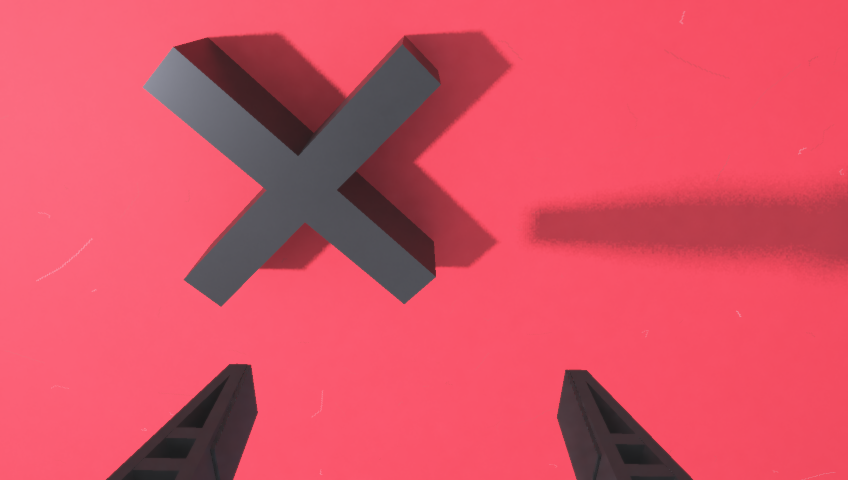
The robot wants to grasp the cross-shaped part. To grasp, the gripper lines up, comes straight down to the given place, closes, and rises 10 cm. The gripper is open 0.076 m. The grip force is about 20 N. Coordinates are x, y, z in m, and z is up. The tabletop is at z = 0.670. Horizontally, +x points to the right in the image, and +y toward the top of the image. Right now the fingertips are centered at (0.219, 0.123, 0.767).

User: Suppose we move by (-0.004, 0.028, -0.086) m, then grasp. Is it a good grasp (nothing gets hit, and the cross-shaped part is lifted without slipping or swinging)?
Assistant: No.

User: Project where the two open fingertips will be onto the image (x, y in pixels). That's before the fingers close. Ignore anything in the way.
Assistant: (297, 169) and (503, 174)

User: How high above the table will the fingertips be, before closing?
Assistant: 0.012 m
